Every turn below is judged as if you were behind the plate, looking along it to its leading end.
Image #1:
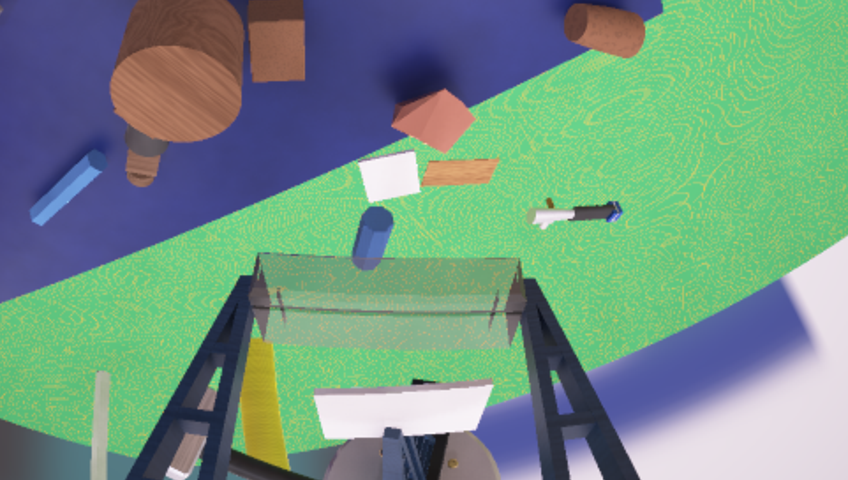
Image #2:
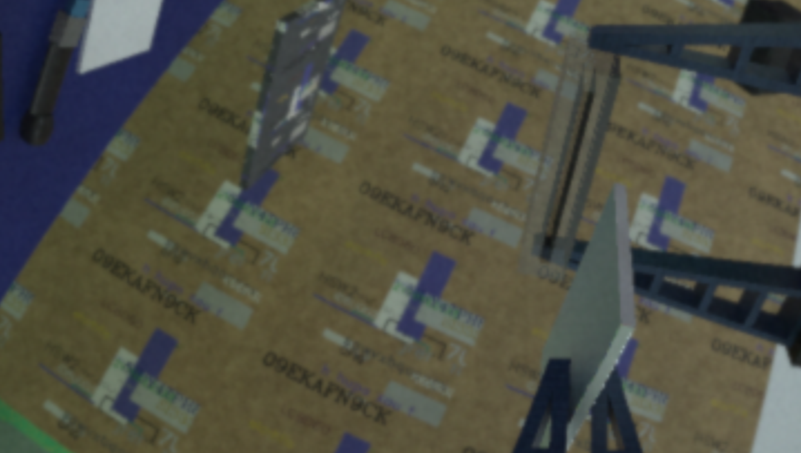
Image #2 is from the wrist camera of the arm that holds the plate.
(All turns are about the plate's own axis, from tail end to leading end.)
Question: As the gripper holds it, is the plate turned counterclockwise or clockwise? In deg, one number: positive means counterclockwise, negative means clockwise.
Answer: -17
